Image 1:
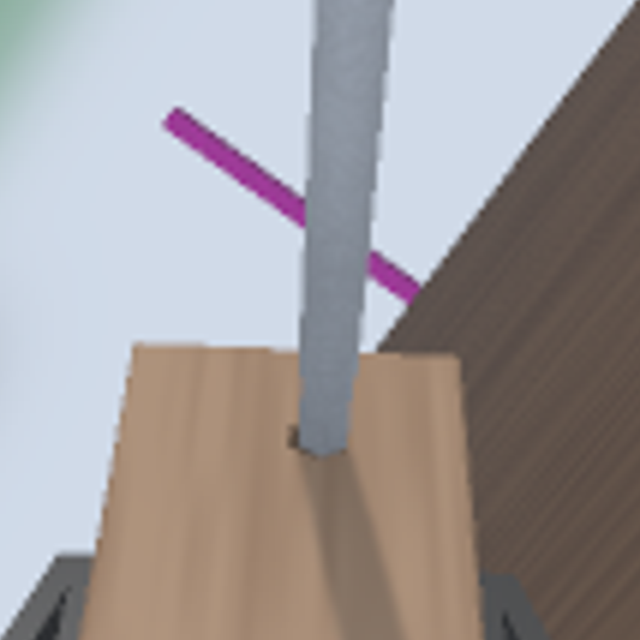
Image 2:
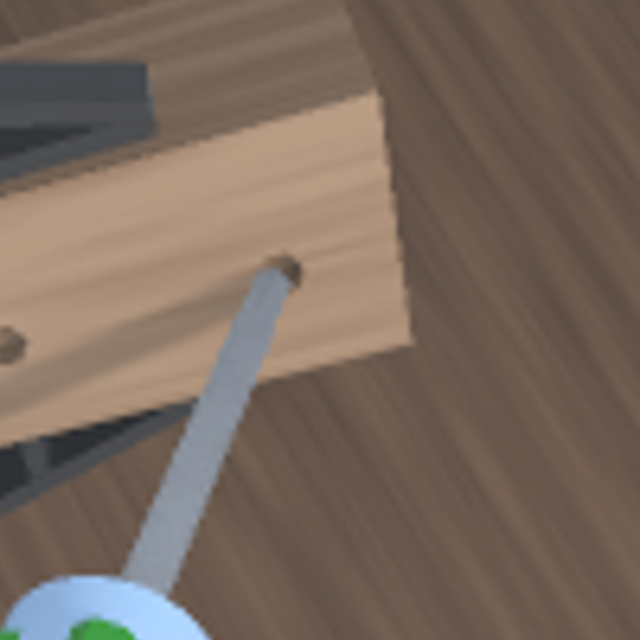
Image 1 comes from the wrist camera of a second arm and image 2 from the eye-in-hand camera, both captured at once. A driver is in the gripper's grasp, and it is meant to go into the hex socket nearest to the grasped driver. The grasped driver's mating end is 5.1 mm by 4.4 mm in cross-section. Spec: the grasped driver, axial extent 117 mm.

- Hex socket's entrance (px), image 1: (318, 437)
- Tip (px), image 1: (323, 436)
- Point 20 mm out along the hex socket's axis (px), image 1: (330, 243)
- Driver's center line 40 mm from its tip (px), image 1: (347, 95)
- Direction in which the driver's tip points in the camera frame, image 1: [-0.01, 0.49, 0.87]
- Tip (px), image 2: (271, 285)
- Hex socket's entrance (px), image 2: (280, 276)
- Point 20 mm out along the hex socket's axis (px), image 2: (297, 353)
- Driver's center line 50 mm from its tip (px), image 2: (170, 525)
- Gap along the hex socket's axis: 1.0 mm
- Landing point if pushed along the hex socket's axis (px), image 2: (270, 281)
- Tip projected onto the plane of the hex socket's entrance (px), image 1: (322, 445)
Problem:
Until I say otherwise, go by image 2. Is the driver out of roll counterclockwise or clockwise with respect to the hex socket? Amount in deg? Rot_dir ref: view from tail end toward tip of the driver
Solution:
Hard to tell from this view: somewhere between 25° clockwise and 11° counterclockwise. A closer look or another angle would help.
